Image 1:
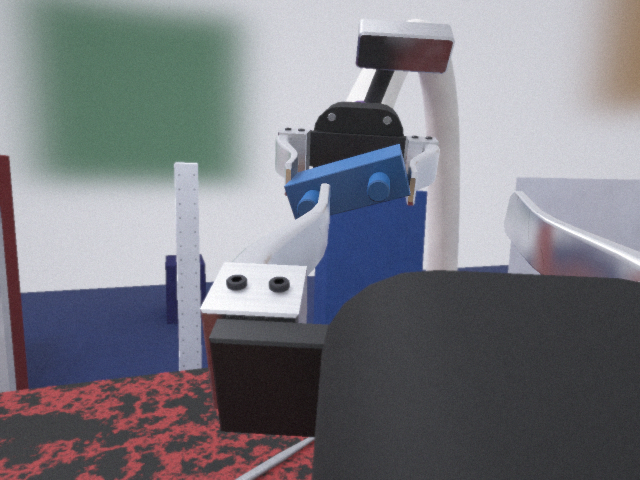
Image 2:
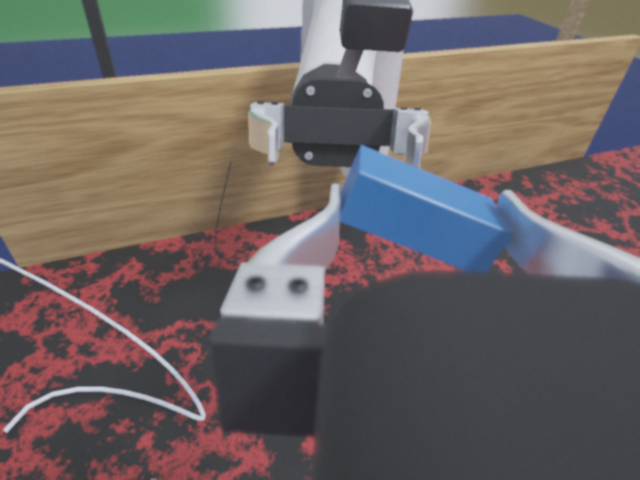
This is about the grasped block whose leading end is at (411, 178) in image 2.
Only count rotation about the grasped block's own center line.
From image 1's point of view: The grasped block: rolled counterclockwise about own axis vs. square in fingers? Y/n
yes
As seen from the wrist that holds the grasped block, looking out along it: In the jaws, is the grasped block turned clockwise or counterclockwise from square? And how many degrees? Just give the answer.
clockwise, 19.9 degrees
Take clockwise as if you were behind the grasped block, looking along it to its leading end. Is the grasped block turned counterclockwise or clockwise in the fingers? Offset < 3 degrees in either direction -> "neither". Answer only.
clockwise
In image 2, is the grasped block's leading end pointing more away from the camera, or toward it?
away
